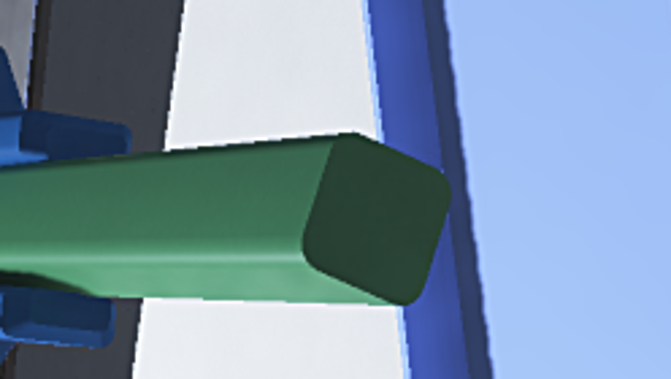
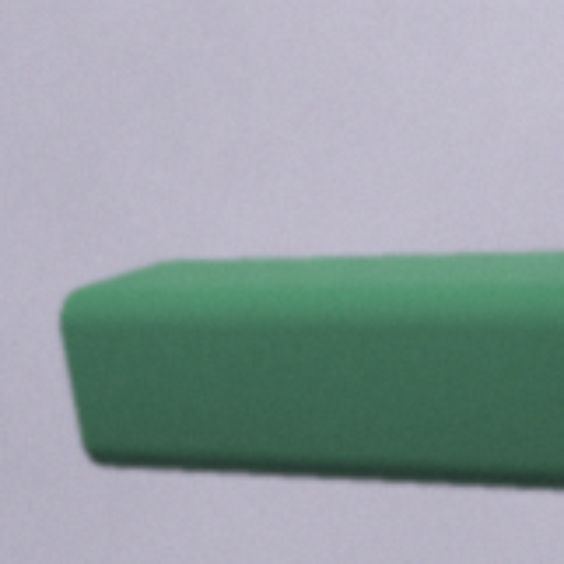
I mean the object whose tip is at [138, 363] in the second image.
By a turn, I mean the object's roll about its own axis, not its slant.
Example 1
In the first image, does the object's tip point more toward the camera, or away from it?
Toward
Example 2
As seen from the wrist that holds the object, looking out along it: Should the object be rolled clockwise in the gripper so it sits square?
Yes
